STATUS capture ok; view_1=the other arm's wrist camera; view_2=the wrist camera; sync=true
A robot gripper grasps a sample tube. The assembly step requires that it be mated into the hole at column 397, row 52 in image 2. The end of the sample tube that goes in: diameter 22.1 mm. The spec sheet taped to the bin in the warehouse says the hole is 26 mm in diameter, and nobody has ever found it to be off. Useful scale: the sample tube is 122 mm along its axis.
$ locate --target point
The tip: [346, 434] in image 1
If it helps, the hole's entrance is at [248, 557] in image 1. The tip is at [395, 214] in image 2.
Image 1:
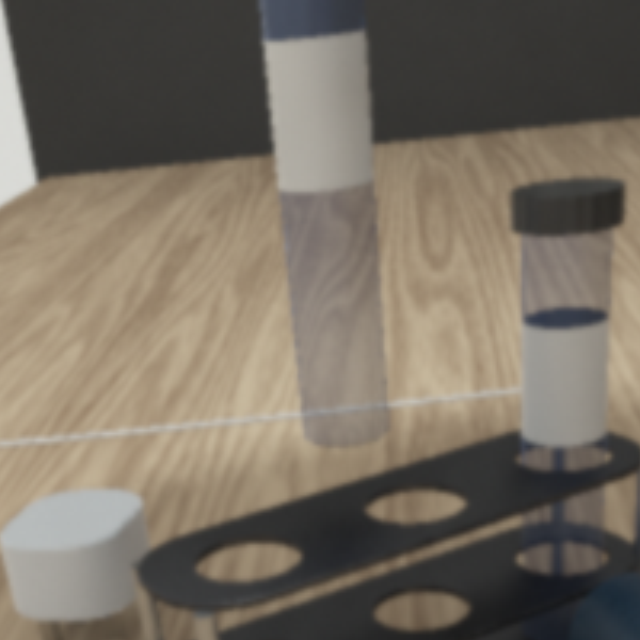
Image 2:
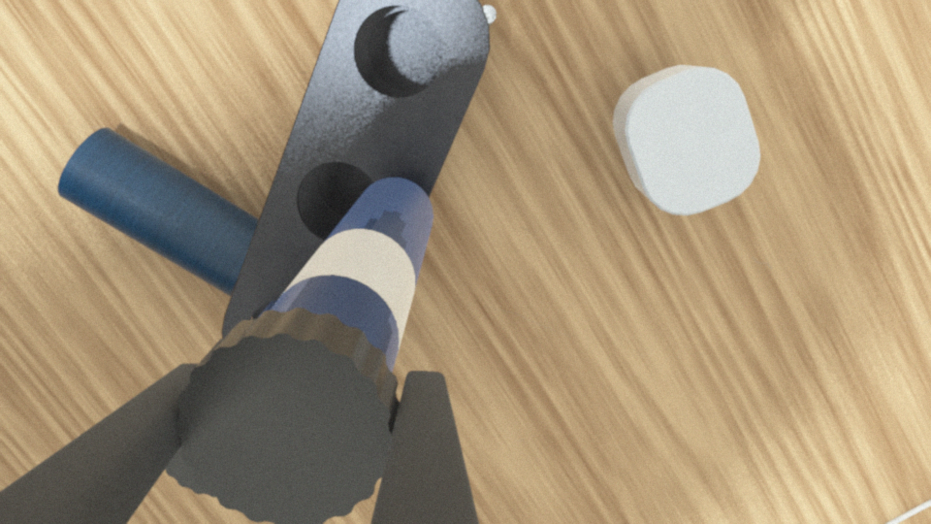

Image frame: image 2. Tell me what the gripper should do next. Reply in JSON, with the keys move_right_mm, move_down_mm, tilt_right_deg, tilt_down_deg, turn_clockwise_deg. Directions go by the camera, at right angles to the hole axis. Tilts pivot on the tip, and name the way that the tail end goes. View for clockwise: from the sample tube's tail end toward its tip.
{"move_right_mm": 0.2, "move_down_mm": -44.8, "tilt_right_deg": 0, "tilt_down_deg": 0, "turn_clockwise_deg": 0}
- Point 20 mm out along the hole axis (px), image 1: [237, 478]
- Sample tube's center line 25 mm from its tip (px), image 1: [338, 336]
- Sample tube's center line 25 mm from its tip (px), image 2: [384, 236]
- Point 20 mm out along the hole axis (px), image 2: [389, 53]
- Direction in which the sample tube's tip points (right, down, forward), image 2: [0.02, -0.29, 0.96]
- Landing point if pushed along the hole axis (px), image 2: [401, 202]
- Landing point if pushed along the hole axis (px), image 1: [351, 492]
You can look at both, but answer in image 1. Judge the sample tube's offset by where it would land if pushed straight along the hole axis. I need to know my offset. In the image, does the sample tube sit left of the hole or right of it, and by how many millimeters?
Right of it, 28 mm
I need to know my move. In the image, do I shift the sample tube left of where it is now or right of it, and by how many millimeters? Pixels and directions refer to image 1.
Left of it, 28 mm
